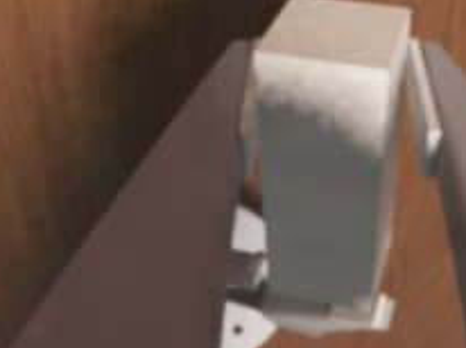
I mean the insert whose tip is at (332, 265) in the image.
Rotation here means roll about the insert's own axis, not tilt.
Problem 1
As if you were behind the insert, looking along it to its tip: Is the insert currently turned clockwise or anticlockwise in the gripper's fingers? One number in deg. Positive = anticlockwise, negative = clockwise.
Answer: -15
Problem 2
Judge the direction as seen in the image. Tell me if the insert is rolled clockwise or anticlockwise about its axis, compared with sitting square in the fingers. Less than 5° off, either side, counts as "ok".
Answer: clockwise
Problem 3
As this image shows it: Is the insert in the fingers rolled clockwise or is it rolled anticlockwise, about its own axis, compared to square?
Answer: clockwise
